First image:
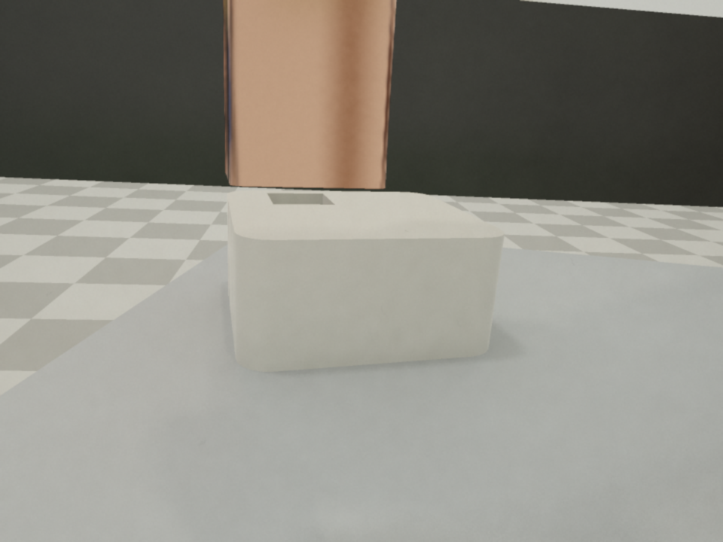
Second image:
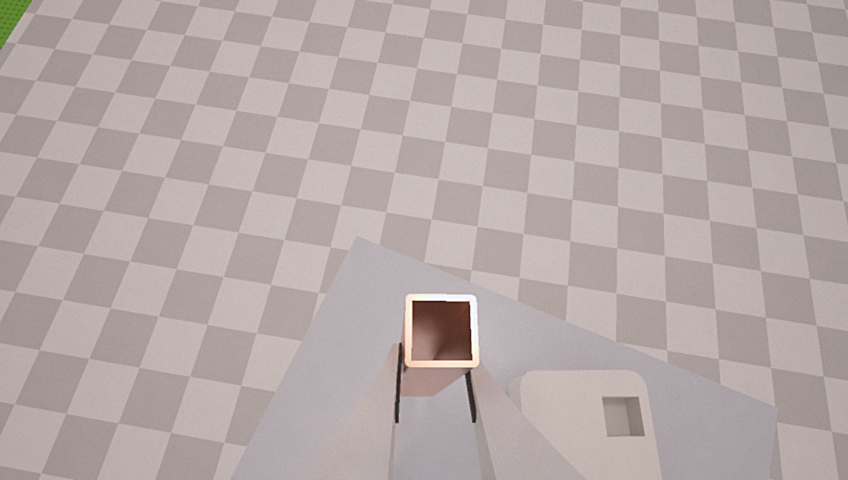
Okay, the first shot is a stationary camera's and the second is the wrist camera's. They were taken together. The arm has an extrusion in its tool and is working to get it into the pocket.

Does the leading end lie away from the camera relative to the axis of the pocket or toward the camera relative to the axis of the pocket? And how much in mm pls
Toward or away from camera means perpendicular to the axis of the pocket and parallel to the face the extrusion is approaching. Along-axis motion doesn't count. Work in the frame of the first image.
toward, 121.0 mm

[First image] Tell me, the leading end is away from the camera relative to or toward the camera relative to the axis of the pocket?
toward

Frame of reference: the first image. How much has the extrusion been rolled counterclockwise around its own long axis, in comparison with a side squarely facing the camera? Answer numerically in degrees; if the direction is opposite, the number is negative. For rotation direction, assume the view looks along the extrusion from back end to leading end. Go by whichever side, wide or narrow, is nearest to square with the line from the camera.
9.2

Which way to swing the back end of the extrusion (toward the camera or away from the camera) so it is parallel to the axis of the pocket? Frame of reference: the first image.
toward

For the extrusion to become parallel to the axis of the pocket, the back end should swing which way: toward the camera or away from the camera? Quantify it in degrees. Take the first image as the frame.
toward, 2.9 degrees
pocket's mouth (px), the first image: [299, 198]
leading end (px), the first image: [299, 179]
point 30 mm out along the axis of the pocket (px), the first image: [301, 114]
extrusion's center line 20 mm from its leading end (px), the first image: [302, 27]
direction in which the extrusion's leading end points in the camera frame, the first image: [-0.05, 0.97, 0.25]
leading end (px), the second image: [416, 377]
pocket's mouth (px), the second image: [623, 416]
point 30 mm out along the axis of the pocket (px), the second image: [646, 414]
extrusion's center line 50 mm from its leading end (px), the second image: [422, 365]
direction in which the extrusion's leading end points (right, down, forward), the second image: [-0.07, 0.37, 0.93]
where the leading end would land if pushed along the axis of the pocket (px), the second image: [416, 381]
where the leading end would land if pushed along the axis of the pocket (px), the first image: [295, 341]

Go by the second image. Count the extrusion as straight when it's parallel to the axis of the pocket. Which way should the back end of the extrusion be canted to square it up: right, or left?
It should be canted left.

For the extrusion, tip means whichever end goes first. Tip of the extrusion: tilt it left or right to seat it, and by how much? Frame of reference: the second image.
Right by 3.0°
